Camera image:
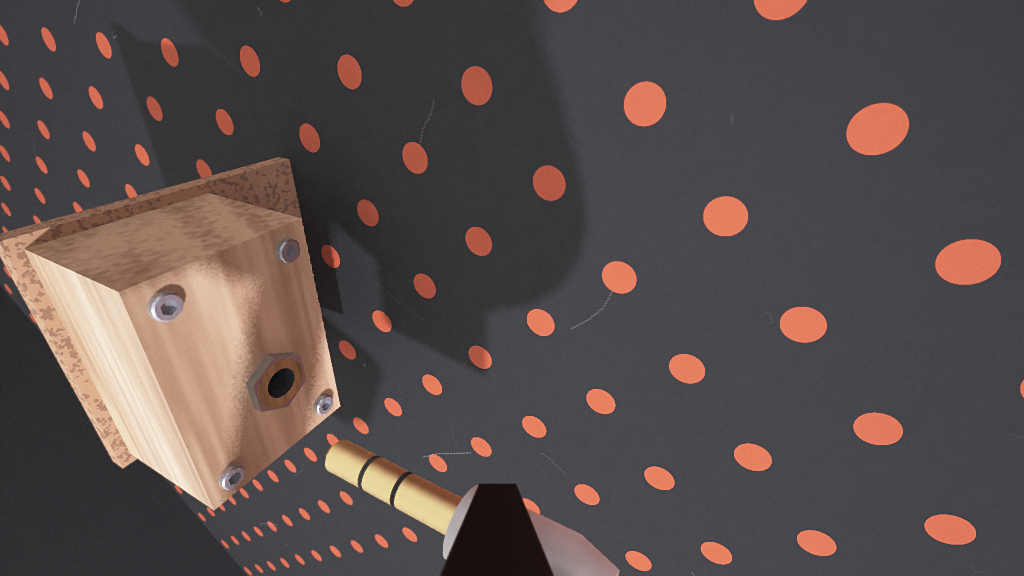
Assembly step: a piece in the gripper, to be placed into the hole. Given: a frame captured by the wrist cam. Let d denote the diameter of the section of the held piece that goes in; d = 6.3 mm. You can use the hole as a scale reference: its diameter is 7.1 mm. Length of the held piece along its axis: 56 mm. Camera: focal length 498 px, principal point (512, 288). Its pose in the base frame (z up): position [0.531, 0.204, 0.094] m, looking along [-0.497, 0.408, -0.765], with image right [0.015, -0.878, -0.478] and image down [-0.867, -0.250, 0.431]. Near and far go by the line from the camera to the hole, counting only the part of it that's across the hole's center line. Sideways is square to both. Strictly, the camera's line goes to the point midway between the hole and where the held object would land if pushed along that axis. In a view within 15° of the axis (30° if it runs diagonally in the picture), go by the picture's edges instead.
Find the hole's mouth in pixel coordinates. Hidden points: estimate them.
(281, 382)
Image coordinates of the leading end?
(334, 453)
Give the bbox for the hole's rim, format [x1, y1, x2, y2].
[267, 368, 294, 397]
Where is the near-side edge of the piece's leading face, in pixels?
(328, 450)
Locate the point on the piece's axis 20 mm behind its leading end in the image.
(417, 496)
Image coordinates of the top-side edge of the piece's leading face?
(340, 442)
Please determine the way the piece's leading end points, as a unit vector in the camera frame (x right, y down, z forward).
[-0.88, -0.25, 0.41]
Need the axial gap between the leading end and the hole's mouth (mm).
26
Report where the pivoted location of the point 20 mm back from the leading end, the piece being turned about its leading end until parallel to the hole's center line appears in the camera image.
(417, 496)
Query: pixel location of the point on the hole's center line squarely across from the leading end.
(367, 424)
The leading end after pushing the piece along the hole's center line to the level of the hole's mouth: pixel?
(245, 406)
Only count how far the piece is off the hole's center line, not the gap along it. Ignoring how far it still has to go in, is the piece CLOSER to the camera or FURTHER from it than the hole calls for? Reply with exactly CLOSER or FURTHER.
CLOSER
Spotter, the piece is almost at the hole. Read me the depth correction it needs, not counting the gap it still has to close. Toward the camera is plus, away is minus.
-5 mm
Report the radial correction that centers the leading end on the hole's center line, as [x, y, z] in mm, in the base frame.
[-0.2, 0.0, -9.2]
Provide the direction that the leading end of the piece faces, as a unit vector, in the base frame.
[0.00, 1.00, 0.00]
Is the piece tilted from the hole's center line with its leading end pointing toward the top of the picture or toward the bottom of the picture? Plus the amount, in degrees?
0.0 degrees
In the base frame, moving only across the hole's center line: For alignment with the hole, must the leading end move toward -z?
yes
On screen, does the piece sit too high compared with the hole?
No
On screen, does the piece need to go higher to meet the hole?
Yes
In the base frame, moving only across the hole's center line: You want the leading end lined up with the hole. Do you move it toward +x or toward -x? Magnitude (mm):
0 mm
